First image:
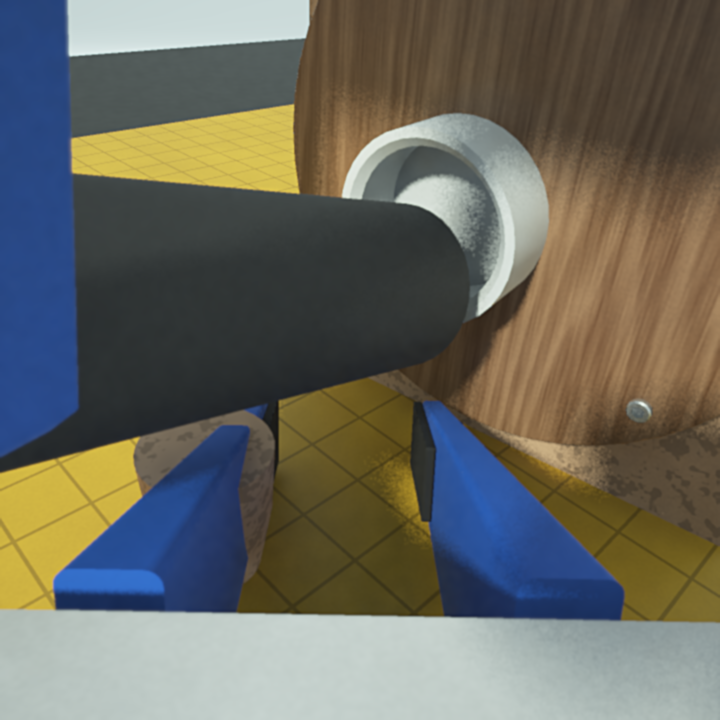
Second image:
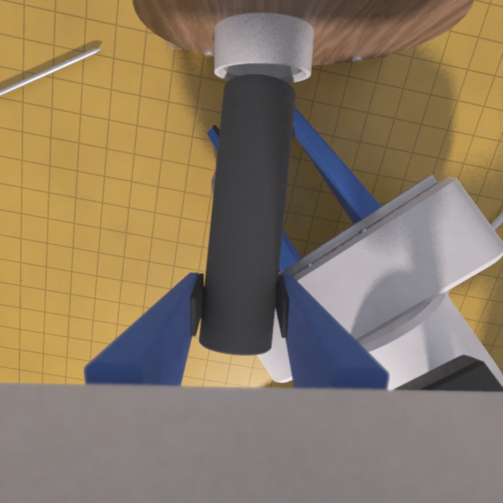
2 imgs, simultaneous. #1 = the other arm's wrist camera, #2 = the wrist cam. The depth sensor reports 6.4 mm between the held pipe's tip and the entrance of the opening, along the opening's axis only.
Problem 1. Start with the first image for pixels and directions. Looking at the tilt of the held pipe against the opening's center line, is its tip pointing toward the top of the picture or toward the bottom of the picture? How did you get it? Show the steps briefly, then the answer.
Tip at [397, 286]
50 mm back along its center line: [218, 301]
If it were straight, that would be at [229, 389]
The difference has a component of 80.6 px toward the top of the picture
At about 6.2 px/mm, that's 80.6 / 6.2 = 13.0 mm
Its tail end leans asin(13.0 / 50) = 15° that way, so its tip points toward the bottom of the picture
So: Down
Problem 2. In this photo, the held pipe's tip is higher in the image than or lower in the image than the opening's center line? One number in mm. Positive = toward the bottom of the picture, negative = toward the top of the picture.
+7.6
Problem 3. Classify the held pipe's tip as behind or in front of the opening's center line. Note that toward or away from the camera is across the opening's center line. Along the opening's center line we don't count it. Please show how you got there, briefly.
The first image: tip at [397, 286], opening at [420, 232]
The second image: tip at [259, 93], opening at [262, 74]
Let g be the gap along the axis, d the offset away from the first image's camera, and s the offset downward in the first image
s ≈ 7.6 mm
In the first image it looks 9.6 mm out along the axis: 0.6 g + 0.8 d - 0.04 s = 9.6
In the second image it looks 8.4 mm out along the axis: 0.98 g + 0.13 d + 0.16 s = 8.4
Solving: g = 6.3 mm, d = 7.6 mm
So: Behind
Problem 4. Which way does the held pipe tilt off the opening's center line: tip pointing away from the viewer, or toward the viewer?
Away
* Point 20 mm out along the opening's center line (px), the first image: [365, 262]
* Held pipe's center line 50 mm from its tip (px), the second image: [249, 195]
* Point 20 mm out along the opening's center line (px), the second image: [260, 121]
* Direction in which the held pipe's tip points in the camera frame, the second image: [0.10, -1.00, 0.01]
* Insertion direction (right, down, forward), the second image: [0.03, -0.96, -0.27]
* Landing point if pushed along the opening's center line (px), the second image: [260, 79]
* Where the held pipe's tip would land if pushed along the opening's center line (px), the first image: [413, 276]
